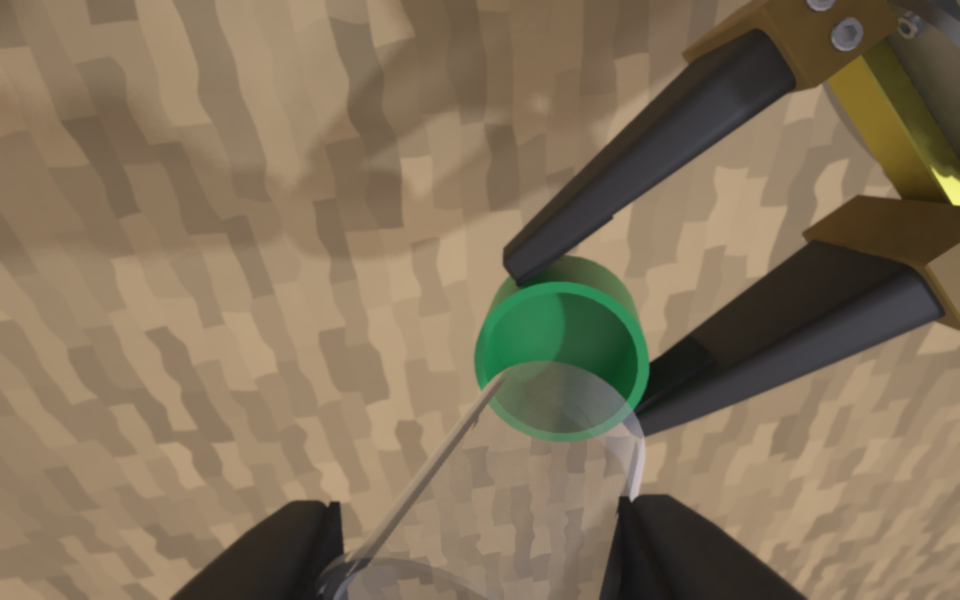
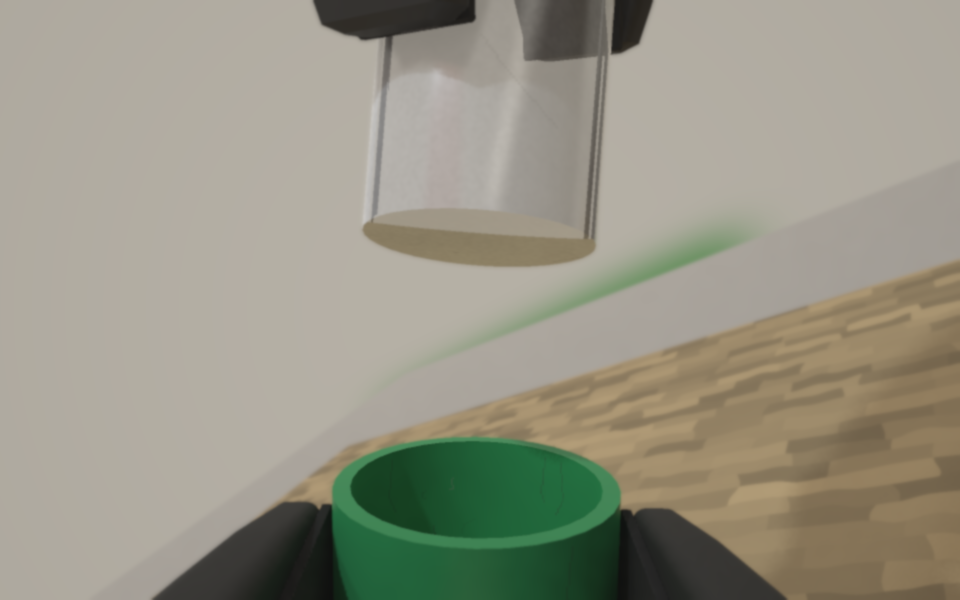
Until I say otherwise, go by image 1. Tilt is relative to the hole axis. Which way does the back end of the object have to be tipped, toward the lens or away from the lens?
Toward the lens

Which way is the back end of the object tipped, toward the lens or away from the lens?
Away from the lens

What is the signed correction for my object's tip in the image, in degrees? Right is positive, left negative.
-13°

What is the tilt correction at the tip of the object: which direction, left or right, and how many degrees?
Left, 13°
